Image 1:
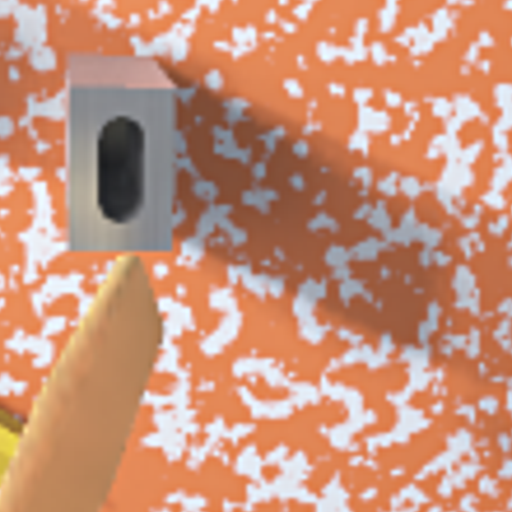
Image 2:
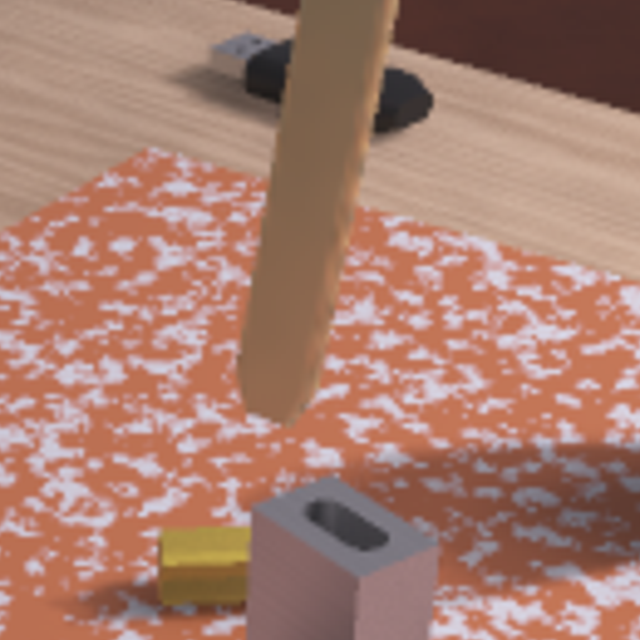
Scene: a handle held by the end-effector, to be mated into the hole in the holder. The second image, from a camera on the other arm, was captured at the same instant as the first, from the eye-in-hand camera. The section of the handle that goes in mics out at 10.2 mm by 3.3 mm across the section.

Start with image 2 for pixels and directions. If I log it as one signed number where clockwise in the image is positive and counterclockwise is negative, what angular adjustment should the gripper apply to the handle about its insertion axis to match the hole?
19.9°

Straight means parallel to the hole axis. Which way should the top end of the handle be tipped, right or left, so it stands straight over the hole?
It should be tipped left.

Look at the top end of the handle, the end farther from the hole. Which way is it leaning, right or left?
Right

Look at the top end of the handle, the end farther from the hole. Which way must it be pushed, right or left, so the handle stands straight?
Left

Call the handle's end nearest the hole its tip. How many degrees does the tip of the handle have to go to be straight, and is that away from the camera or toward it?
6.3°, away from the camera

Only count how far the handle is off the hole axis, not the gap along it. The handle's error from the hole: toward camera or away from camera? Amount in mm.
Away from camera, 7 mm.

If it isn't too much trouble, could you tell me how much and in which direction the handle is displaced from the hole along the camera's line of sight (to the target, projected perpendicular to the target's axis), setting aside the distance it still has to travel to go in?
7 mm away from the camera

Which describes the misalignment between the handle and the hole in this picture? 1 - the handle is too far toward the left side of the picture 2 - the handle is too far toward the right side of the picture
1

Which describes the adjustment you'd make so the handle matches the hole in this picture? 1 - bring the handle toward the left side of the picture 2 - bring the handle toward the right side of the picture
2

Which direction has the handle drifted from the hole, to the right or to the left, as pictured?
It has drifted to the left.
